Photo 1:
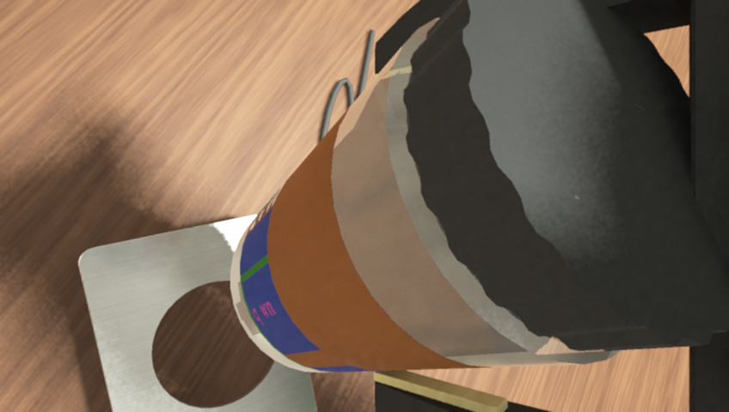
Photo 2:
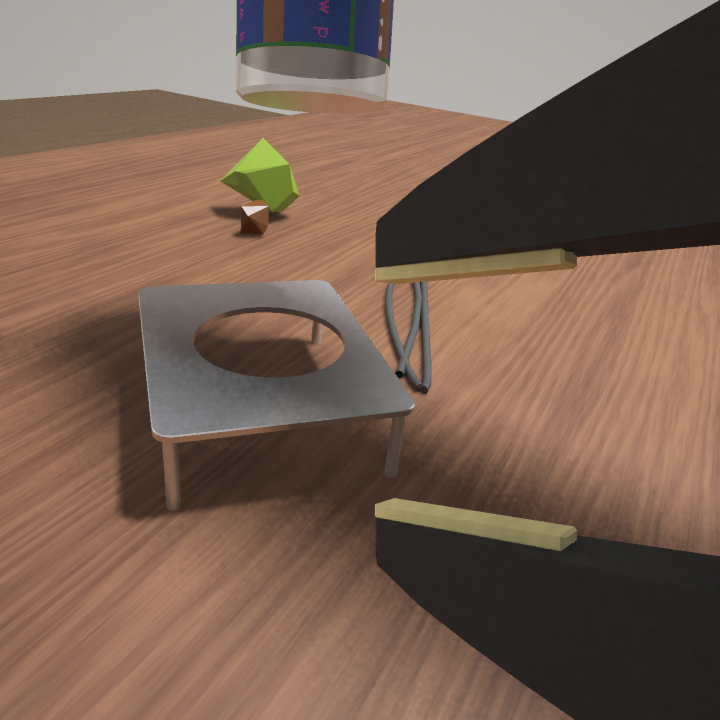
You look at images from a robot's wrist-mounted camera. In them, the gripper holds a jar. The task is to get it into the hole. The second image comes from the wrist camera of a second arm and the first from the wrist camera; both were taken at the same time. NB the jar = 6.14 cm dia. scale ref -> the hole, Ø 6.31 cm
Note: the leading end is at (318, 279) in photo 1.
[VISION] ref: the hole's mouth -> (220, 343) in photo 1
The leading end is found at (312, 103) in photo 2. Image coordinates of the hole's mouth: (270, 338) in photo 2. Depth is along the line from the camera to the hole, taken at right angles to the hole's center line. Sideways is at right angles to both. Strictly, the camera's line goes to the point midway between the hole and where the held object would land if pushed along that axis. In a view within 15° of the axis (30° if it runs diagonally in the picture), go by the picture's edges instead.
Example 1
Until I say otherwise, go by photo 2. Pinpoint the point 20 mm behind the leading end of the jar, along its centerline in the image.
(314, 50)
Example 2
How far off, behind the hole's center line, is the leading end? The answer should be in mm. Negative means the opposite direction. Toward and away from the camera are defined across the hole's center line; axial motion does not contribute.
38.8
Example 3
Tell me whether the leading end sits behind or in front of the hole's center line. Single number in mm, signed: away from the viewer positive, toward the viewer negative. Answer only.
38.8
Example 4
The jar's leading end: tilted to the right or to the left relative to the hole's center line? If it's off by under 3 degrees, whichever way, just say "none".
none
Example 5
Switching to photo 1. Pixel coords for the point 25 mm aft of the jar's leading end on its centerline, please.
(350, 263)
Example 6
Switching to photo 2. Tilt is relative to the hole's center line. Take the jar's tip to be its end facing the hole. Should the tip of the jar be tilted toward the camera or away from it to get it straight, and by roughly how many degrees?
Away from the camera, 15°
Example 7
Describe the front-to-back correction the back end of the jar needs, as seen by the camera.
Leaning toward the camera
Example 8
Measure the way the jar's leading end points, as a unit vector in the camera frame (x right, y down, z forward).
[-0.05, 0.97, 0.24]
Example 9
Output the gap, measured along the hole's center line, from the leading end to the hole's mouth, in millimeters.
89.2
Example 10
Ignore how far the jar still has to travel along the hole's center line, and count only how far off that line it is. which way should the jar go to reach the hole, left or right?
left
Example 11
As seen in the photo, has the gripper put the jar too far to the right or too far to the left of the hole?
It has put it too far to the right.
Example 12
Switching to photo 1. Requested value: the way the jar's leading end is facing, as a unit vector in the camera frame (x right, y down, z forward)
[-0.48, 0.33, 0.81]
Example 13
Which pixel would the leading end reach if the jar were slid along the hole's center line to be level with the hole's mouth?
(248, 266)
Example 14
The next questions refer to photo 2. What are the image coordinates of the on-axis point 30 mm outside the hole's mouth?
(272, 272)
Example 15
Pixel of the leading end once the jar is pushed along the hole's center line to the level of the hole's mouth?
(301, 302)
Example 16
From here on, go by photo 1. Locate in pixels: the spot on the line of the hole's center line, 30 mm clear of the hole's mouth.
(235, 357)
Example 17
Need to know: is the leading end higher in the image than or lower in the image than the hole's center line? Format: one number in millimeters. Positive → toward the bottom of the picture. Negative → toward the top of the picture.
-40.1
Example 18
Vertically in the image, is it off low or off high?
High
